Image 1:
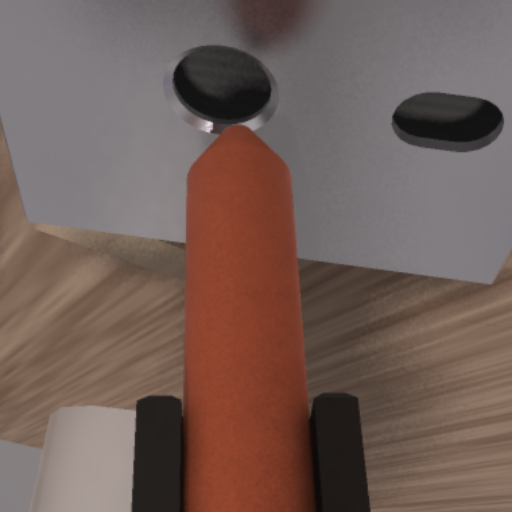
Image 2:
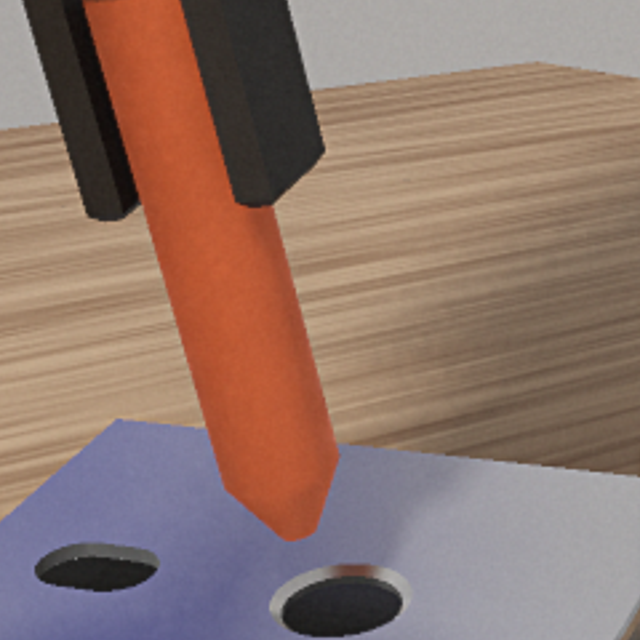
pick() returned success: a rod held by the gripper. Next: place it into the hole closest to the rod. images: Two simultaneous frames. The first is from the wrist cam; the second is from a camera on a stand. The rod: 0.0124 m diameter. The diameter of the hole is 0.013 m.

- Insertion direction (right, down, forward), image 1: [0.12, -0.85, 0.52]
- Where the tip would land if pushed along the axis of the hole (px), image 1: [246, 87]
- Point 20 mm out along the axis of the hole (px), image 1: [198, 211]
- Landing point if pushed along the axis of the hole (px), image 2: [307, 603]
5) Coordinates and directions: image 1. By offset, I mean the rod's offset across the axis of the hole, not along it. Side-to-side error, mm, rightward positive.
3 mm
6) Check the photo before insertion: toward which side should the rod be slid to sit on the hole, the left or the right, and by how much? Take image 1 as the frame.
The left, 3 mm
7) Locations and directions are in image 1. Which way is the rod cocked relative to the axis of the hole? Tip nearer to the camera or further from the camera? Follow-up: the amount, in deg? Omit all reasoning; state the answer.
Further, 1°
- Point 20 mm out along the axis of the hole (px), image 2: [321, 432]
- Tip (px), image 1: [237, 136]
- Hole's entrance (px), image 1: [220, 92]
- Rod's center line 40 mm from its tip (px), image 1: [246, 435]
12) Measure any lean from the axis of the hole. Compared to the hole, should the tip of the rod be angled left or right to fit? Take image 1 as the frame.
Right.
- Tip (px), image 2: [298, 531]
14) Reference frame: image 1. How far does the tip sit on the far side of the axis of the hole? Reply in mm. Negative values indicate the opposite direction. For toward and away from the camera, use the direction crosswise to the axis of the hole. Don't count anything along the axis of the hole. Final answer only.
-2
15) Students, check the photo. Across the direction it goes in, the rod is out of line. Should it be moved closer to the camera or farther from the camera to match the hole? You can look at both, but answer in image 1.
Farther
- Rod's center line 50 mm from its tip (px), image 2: [172, 79]
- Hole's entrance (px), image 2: [341, 599]
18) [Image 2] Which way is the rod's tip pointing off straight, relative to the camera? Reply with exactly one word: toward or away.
toward
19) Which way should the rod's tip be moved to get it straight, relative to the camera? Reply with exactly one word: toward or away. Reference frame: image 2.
away
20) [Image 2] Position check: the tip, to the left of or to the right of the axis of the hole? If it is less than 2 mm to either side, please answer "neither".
Left
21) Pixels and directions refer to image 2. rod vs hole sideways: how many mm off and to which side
4 mm, left
